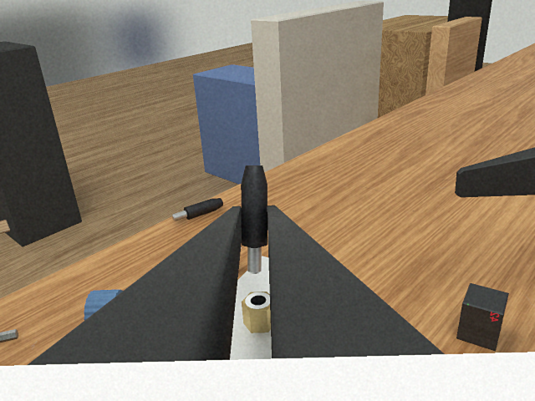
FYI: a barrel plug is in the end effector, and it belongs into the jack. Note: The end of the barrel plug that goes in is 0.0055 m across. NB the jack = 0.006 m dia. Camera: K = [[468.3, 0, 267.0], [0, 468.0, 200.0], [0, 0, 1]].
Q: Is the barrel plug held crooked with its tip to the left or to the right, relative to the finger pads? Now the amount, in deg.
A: 1.3 deg left
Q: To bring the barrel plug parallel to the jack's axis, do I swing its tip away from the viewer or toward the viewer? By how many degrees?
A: 20.4 deg away
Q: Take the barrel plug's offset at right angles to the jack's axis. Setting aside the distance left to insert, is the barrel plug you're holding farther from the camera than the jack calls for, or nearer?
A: Farther
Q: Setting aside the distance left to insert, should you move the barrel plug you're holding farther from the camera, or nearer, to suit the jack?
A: Nearer
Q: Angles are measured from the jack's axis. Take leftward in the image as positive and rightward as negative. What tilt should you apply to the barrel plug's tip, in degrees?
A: -4.2°
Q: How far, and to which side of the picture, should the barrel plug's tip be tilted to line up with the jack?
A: 4.2° to the right
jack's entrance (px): (258, 300)
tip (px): (254, 272)
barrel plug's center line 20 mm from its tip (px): (254, 221)
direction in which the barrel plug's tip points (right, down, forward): [0.00, 0.99, 0.11]
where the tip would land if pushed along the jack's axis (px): (256, 290)
